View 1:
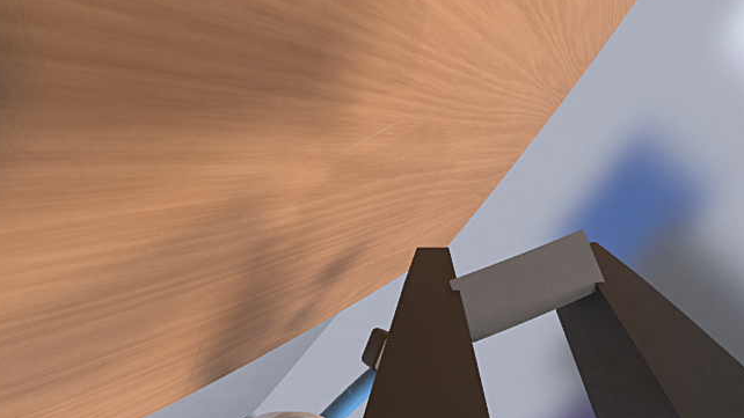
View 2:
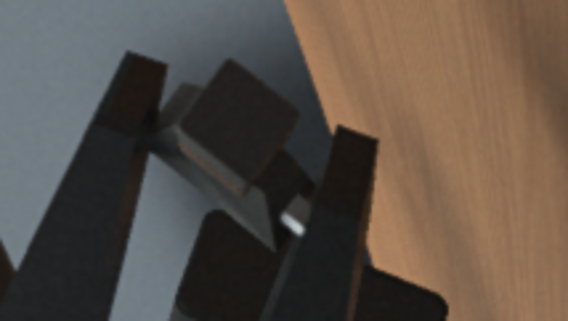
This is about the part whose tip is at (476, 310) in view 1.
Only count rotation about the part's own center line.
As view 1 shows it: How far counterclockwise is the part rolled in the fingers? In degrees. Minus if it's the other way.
19

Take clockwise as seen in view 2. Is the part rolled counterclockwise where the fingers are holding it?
No

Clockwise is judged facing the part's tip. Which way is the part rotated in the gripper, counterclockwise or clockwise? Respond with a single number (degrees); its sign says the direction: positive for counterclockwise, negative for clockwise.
-19
